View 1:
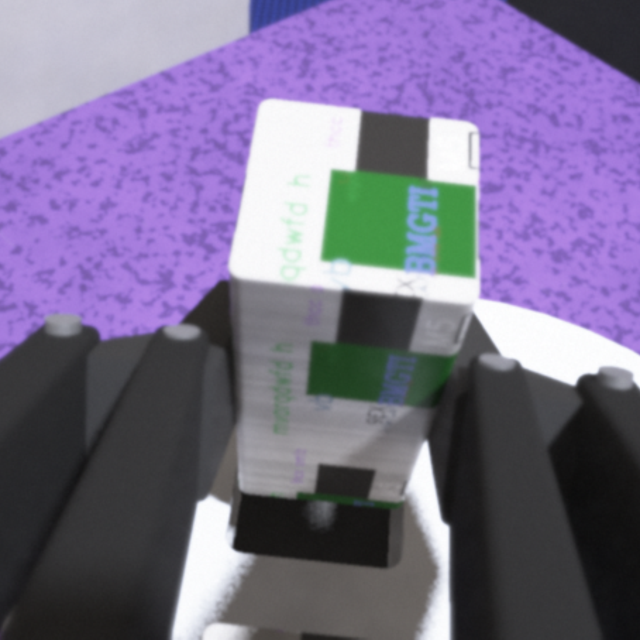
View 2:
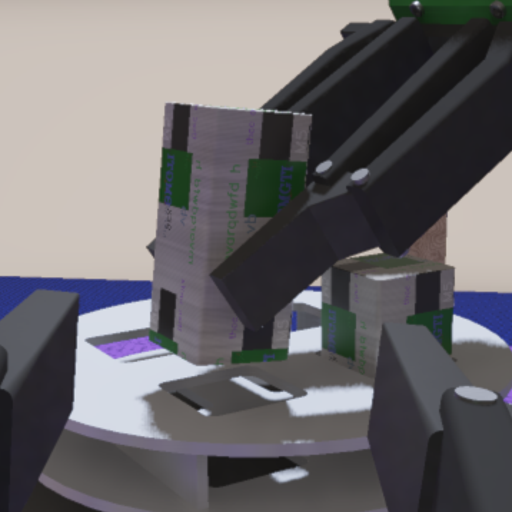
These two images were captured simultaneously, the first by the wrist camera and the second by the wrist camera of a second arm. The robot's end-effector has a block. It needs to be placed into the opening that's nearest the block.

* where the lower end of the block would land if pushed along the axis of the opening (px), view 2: (218, 392)
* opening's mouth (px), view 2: (231, 389)
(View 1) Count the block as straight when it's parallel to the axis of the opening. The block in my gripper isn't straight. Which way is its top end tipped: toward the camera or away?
Toward the camera.
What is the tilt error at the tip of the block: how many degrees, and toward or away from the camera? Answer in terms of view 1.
7° away from the camera
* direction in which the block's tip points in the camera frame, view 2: [-0.08, 0.97, 0.21]
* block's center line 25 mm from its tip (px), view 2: (224, 260)
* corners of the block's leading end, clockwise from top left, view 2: (146, 339), (235, 334), (290, 360), (196, 366)
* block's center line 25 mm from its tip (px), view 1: (337, 357)
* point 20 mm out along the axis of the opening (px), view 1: (328, 423)
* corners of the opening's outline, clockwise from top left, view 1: (247, 400), (407, 418), (402, 570), (222, 551)
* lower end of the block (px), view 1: (327, 426)
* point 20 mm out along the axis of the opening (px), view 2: (230, 320)
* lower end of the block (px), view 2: (217, 349)
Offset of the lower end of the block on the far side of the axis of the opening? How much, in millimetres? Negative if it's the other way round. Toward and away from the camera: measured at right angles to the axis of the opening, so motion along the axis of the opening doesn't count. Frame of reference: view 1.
4.4
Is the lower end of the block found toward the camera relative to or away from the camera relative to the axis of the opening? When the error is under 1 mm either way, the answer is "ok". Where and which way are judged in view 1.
away
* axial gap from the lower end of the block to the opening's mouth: 12.4 mm
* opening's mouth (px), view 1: (320, 480)
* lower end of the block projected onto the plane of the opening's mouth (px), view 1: (322, 460)
